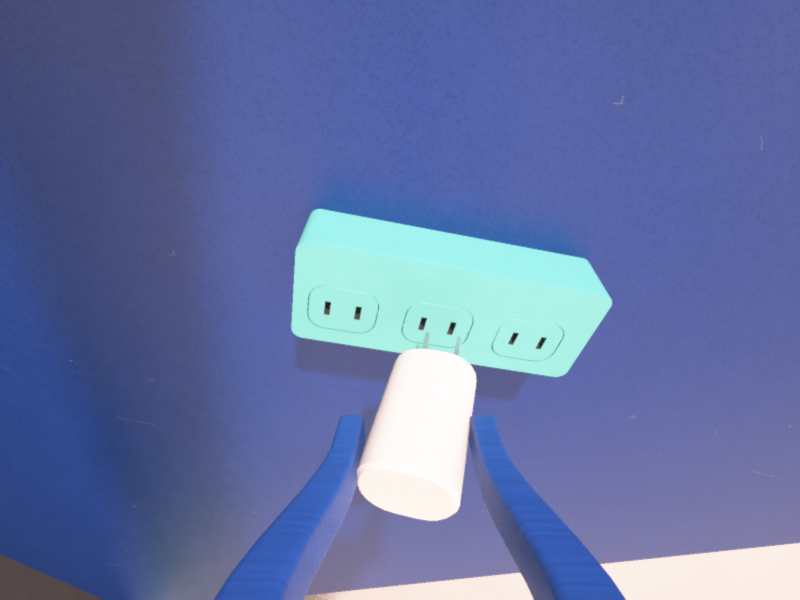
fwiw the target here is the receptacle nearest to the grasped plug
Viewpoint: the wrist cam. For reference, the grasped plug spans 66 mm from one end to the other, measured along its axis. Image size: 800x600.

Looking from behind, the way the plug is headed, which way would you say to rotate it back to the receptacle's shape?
Clockwise.

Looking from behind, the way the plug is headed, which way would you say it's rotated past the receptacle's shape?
Counterclockwise.

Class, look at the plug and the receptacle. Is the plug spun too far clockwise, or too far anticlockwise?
anticlockwise

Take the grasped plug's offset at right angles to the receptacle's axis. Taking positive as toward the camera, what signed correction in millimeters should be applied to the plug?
-1.0 mm

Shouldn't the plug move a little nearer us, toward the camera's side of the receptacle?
No

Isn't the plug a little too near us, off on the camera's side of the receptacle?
Yes

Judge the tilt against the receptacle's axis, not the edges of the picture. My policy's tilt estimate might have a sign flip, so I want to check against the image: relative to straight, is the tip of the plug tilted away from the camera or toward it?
The tip is tilted away from the camera.

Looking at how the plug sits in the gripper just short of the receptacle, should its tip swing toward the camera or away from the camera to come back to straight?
Its tip should swing 3.3° toward the camera.

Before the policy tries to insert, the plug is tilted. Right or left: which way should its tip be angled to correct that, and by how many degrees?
Left, 12.6 degrees

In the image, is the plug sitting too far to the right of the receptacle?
Yes

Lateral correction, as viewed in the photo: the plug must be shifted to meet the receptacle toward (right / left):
Left

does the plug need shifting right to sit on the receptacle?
no
